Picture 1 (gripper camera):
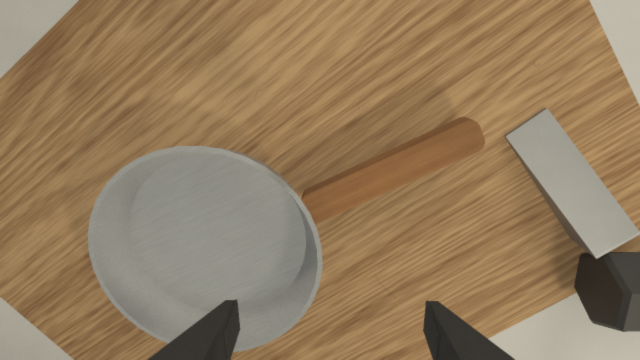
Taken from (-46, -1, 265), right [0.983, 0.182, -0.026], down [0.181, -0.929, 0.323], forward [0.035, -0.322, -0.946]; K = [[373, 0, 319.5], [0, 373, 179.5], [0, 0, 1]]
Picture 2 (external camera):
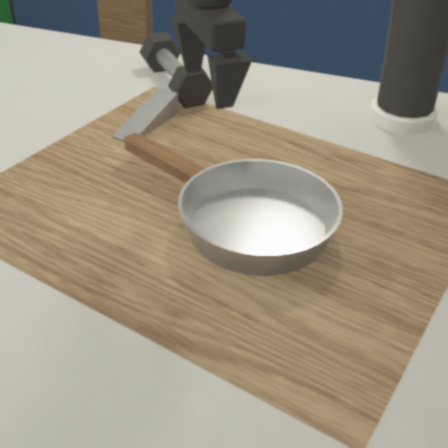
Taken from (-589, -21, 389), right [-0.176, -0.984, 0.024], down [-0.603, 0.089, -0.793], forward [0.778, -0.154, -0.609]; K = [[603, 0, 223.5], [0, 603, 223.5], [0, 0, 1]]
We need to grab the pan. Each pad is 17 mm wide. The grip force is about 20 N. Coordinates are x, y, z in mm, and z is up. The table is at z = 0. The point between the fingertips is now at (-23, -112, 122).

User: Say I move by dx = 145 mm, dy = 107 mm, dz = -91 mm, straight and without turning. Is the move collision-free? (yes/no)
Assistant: yes

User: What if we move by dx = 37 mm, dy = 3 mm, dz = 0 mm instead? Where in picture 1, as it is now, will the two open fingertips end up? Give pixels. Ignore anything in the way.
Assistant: (317, 322) and (503, 323)

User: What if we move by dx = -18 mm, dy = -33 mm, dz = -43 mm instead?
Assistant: (219, 306) and (362, 307)

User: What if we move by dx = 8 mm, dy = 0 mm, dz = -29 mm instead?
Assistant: (265, 280) and (425, 280)

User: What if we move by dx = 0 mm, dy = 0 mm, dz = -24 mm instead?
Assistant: (249, 283) and (413, 284)
